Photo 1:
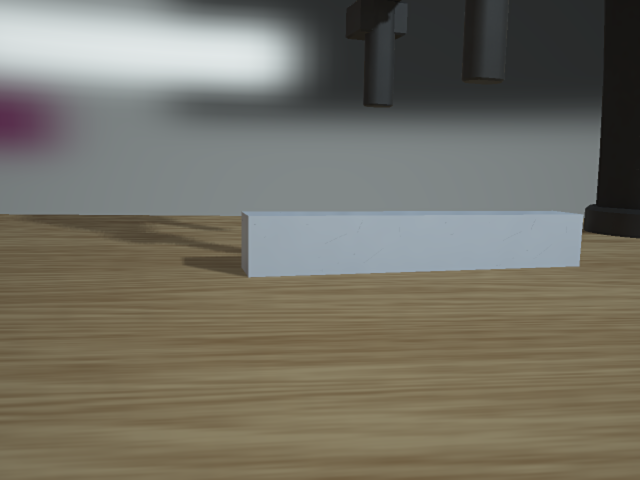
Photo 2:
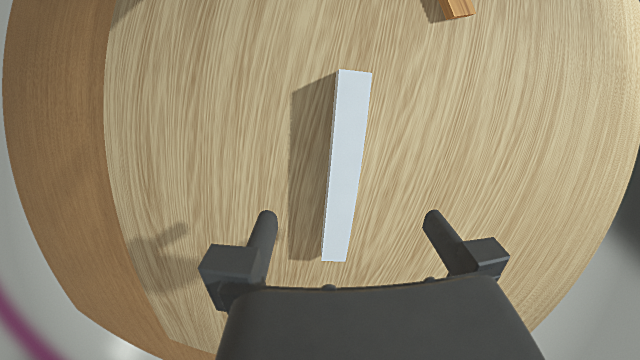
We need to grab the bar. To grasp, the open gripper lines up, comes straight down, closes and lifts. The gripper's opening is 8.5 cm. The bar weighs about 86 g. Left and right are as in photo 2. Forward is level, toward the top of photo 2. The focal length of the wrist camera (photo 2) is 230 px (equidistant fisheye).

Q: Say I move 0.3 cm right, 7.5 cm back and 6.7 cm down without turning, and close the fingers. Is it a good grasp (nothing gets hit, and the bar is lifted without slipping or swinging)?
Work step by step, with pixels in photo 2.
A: Open fingertips: (298, 247) and (383, 246)
Their height above the table: 1.2 cm
Way in: clear.
The fingers overlap it by 1.4 cm from their tips.
Width at the pads: 2.2 cm
Once gripped, the pads press on it head-on.
Weight: about 86 g
Center of mass: (342, 175), 7.7 cm horizontally from the middle of where it's gripped
The pads can hold that.
Answer: Yes.

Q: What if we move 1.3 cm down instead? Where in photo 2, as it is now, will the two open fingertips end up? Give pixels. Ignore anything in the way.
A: (281, 210) and (415, 210)

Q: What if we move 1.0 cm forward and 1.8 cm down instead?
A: (281, 191) and (415, 192)

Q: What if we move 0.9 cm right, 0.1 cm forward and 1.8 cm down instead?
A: (296, 204) and (424, 203)

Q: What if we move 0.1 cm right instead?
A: (280, 222) and (424, 220)

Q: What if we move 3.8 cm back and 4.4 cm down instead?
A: (290, 231) and (393, 230)

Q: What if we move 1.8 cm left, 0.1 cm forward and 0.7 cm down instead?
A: (250, 214) and (393, 215)

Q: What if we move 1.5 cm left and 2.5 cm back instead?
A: (258, 253) and (392, 253)
